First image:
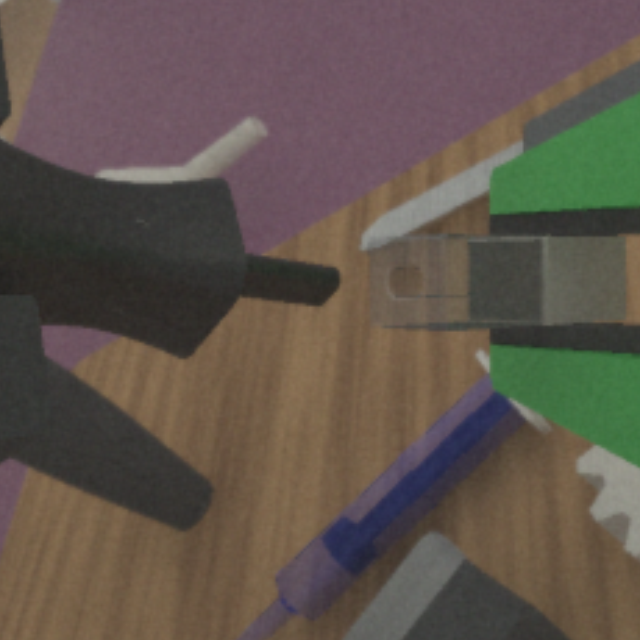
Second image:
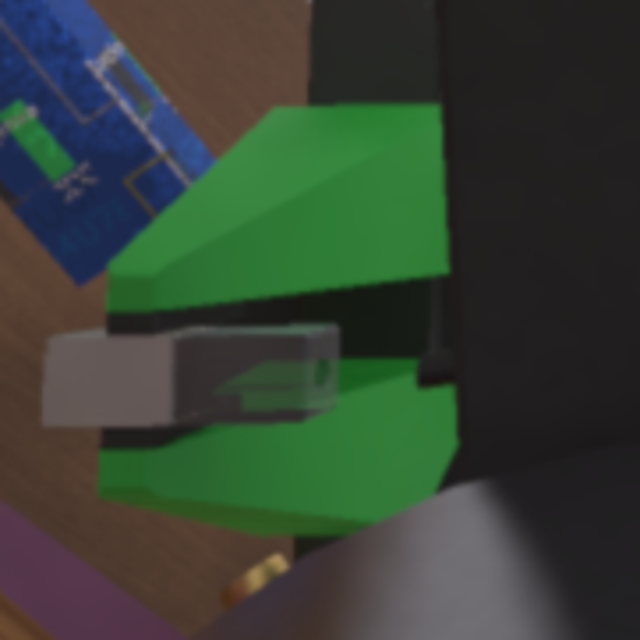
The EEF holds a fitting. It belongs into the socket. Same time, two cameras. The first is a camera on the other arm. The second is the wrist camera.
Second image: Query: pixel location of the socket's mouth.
(323, 372)
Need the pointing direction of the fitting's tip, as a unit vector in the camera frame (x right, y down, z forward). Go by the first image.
[0.78, 0.12, 0.62]
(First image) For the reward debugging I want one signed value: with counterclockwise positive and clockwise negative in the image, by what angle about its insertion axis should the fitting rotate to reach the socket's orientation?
-35°
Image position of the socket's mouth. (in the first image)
(403, 282)
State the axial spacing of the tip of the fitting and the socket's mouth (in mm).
9 mm
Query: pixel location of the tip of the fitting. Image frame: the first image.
(327, 287)
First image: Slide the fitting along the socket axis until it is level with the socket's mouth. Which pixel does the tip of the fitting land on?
(412, 285)
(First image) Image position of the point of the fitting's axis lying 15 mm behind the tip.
(147, 261)
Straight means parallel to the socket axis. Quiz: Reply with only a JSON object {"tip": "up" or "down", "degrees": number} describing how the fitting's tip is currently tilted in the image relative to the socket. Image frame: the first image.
{"tip": "down", "degrees": 8}
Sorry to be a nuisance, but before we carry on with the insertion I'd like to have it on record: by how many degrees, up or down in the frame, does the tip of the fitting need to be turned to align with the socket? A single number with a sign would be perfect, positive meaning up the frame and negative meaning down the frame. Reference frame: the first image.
+8°
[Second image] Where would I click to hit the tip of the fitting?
(420, 372)
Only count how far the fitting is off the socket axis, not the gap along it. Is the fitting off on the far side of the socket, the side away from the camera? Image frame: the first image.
No
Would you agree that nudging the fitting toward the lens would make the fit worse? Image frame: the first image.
Yes
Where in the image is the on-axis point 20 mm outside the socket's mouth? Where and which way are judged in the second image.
(537, 369)
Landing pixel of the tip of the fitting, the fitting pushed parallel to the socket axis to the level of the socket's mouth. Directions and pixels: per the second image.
(327, 373)
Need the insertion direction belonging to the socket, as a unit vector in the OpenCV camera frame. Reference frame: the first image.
[0.75, -0.02, 0.66]
